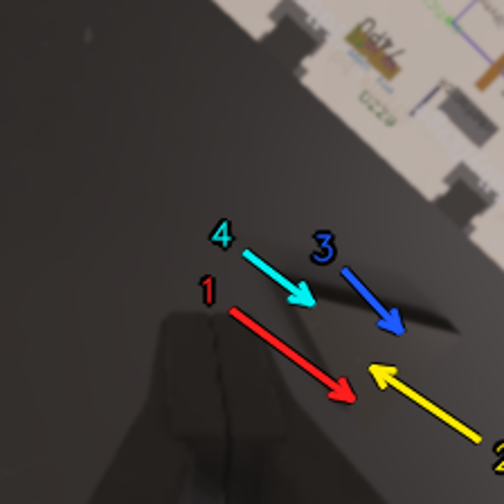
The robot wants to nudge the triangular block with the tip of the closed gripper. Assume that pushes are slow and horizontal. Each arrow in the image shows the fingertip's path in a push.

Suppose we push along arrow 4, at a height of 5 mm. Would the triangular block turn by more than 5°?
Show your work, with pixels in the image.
The push goes from (246, 253) to (311, 302).
In the image, it goes mostly right.
The center of mass is at (366, 346).
The push's line passes through the center of mass.
Pushing right, through the center of mass, slides it with almost no turn.
Answer: No
